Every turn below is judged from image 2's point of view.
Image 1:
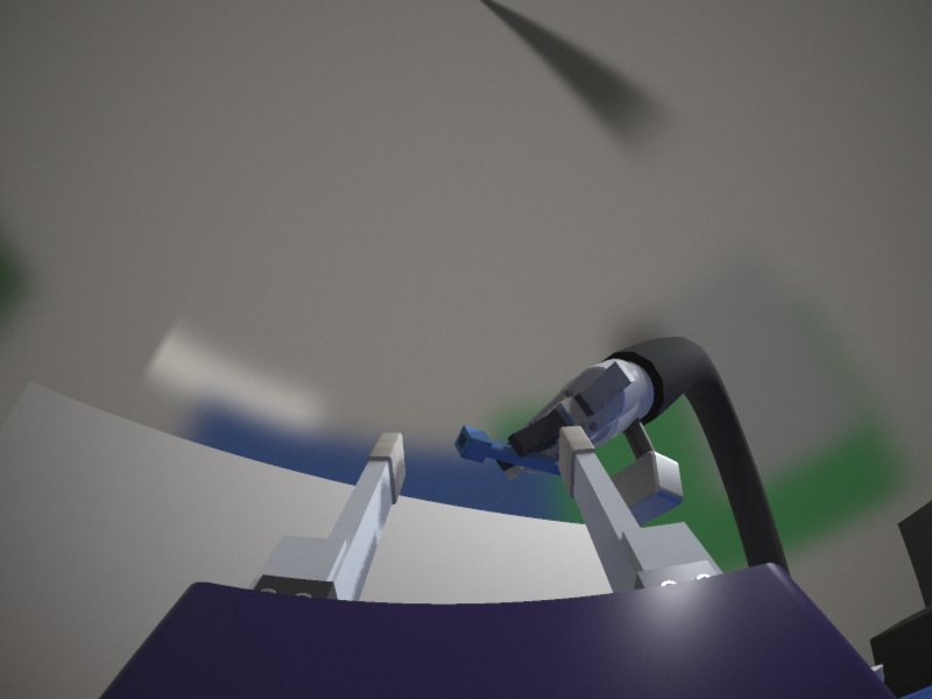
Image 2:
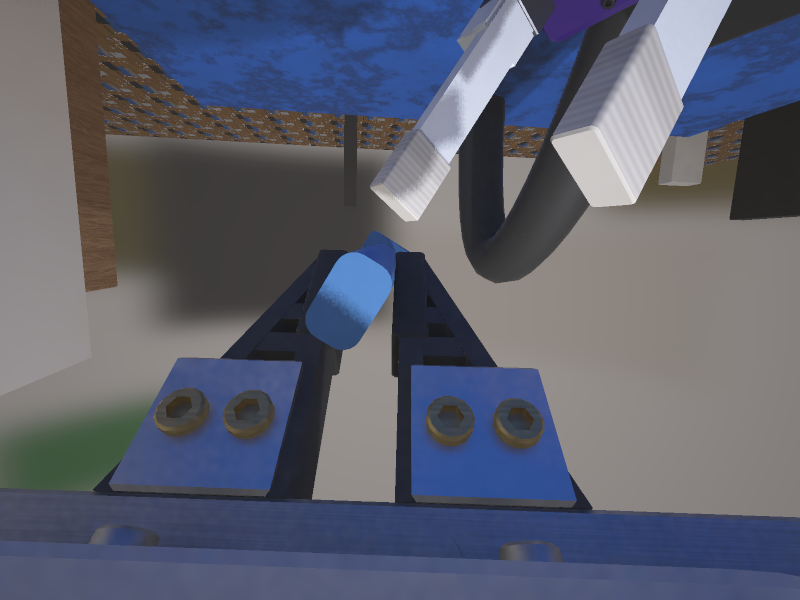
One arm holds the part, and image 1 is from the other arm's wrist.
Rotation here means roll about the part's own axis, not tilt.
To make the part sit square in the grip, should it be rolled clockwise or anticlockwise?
Anticlockwise
